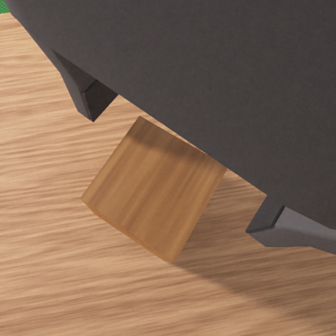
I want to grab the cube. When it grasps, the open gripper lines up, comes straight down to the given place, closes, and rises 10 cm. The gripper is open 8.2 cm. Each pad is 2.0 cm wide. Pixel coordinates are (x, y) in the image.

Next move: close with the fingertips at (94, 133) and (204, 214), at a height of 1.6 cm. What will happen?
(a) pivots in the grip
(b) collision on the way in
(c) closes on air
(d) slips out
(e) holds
e
